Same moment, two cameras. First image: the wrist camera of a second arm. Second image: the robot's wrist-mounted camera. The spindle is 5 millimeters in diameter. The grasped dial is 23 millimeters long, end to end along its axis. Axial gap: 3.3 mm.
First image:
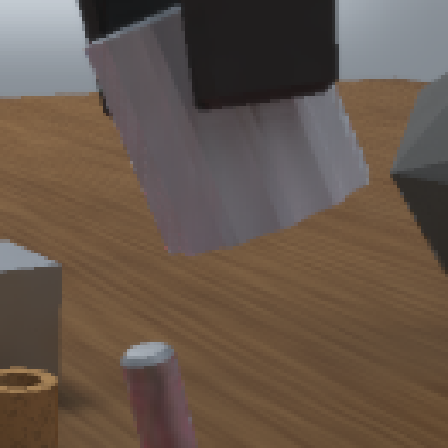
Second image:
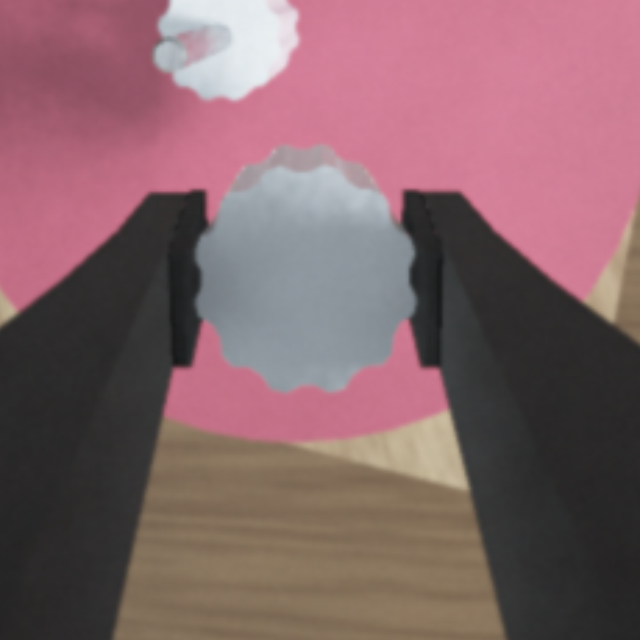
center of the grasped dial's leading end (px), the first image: (268, 212)
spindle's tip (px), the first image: (145, 349)
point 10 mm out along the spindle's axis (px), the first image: (120, 244)
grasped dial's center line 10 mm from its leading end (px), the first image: (232, 124)
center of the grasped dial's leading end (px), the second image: (304, 229)
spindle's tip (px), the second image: (168, 55)
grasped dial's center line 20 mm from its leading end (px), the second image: (304, 269)
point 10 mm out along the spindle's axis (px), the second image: (143, 63)
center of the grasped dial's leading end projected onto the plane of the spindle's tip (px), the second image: (307, 221)
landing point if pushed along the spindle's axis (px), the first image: (274, 242)

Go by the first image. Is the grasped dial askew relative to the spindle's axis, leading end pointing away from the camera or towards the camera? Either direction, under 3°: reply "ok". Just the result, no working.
towards

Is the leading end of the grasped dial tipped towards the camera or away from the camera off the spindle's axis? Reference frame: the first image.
towards

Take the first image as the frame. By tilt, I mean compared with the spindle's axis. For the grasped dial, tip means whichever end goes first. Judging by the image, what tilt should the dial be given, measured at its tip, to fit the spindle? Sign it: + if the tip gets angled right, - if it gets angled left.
-9°

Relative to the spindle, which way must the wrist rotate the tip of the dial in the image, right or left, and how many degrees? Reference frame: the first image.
Left, 9 degrees

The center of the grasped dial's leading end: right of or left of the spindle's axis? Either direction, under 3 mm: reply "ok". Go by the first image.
right

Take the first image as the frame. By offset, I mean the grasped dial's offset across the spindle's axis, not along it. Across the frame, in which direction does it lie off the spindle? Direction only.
right

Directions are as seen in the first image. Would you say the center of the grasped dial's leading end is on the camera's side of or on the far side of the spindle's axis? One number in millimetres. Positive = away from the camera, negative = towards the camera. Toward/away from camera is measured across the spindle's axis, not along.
25.6

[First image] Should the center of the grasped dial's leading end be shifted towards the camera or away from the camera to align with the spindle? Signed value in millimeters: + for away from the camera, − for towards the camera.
-25.6

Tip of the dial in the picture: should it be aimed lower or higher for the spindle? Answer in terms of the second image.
higher
